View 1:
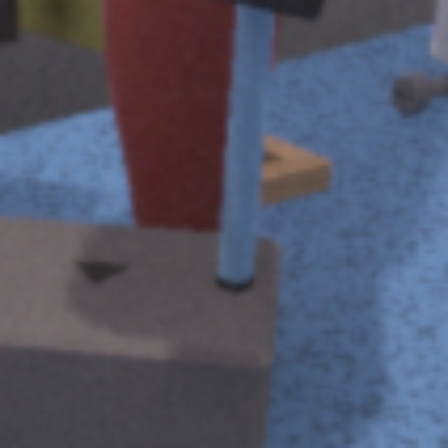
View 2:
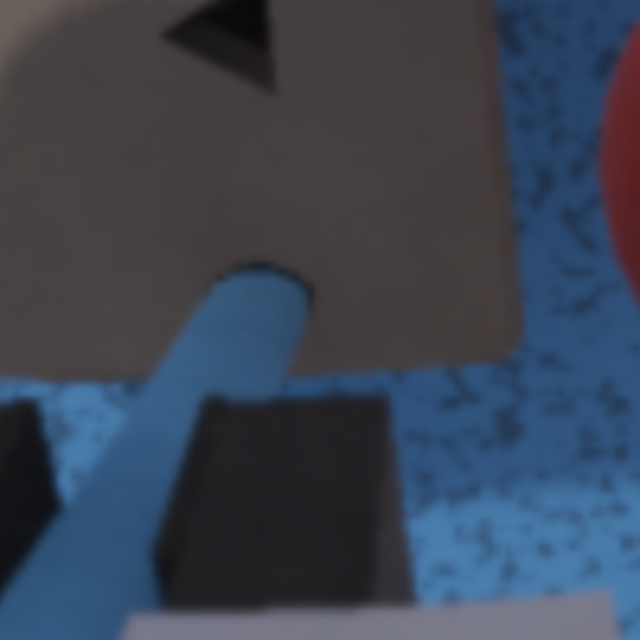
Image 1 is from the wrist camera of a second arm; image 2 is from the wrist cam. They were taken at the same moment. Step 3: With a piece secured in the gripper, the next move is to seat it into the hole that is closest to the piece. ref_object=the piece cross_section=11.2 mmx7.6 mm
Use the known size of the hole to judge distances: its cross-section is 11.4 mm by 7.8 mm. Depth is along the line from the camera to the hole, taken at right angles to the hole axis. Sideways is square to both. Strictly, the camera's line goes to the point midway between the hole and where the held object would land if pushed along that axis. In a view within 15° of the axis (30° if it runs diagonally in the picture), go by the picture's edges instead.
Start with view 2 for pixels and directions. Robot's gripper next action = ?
It's lined up and straight, so push it straight in.
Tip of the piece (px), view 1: (235, 271)
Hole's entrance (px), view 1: (234, 281)
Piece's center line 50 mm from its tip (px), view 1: (254, 40)
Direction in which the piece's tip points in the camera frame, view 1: [-0.03, 0.87, 0.49]
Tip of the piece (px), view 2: (257, 305)
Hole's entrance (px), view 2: (260, 299)
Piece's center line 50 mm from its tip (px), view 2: (171, 468)
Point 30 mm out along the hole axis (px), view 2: (214, 380)
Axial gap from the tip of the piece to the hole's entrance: 2 mm
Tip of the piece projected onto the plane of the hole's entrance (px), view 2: (260, 299)
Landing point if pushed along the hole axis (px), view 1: (234, 281)

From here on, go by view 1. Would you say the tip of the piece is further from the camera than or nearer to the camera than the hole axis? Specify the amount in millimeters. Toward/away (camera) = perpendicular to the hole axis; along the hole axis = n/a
0 mm

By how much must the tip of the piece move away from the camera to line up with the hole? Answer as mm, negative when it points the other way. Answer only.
0
